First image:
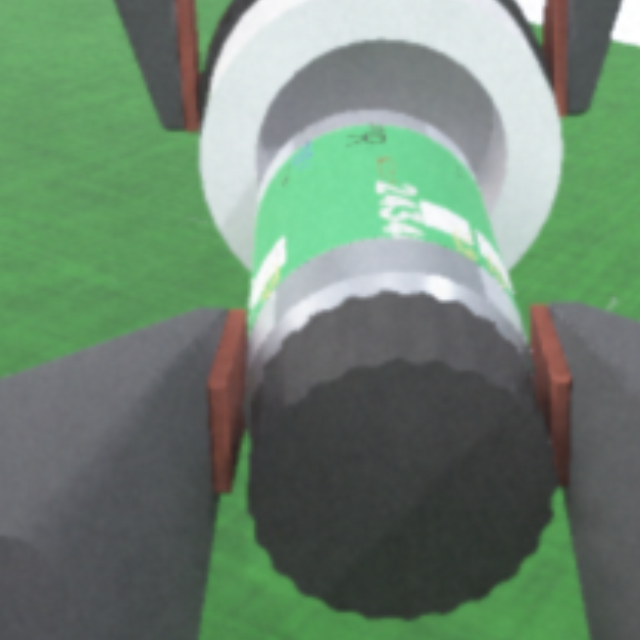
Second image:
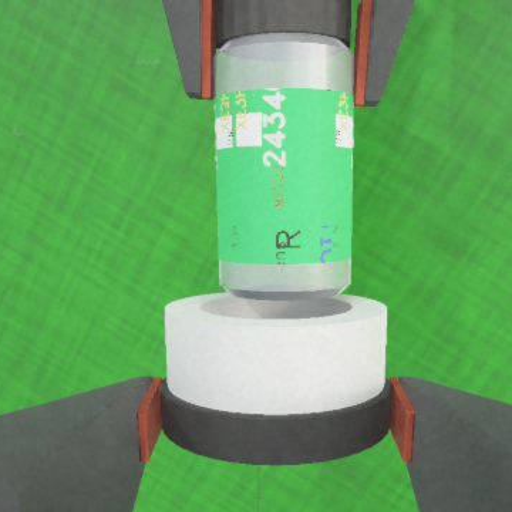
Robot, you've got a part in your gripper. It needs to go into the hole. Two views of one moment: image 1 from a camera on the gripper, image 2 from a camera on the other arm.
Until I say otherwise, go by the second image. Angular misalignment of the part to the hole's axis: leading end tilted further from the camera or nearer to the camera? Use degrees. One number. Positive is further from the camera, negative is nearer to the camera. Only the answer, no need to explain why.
0

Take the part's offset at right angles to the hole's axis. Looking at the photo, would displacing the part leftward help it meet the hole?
Yes

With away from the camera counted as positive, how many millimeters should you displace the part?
-6 mm

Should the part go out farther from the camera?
No
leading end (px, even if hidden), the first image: (368, 209)
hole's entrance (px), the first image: (382, 160)
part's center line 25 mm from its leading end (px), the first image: (380, 305)
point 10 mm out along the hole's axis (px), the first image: (386, 192)
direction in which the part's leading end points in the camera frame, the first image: [-0.06, -0.39, 0.92]
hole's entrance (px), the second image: (275, 305)
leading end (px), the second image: (285, 292)
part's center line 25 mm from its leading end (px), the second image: (284, 166)
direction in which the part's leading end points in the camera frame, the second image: [0.01, 0.98, 0.22]
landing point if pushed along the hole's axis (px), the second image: (284, 301)
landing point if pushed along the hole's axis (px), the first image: (368, 203)
